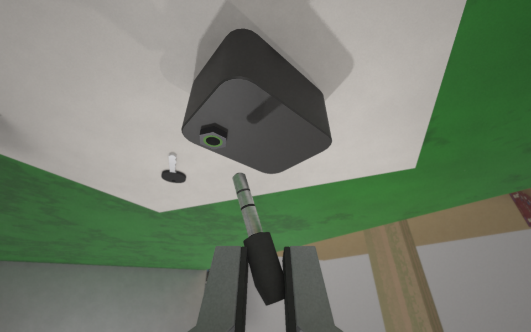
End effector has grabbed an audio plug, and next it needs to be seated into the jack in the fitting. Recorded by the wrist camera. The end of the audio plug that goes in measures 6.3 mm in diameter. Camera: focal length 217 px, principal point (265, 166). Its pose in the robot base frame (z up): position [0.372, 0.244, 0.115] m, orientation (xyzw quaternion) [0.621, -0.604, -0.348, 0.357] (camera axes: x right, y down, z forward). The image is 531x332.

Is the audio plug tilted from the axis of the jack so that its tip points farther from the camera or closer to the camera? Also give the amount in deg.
4.1° farther
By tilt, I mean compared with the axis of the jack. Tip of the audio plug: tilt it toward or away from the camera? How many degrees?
Toward, 4.1°
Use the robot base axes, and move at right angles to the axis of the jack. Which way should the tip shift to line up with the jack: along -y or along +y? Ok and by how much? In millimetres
13.5 mm +y
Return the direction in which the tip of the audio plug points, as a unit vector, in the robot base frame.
[-0.01, 0.31, -0.95]
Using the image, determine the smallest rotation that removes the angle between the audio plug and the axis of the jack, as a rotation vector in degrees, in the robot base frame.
[-18, -1, 0]
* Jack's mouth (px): (213, 141)
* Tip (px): (238, 175)
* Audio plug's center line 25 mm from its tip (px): (253, 225)
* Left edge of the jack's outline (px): (205, 140)
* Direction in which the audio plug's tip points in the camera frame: [-0.31, -0.82, 0.48]
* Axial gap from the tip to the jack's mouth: 17.4 mm
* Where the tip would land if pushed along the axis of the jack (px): (240, 144)
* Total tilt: 18.0°
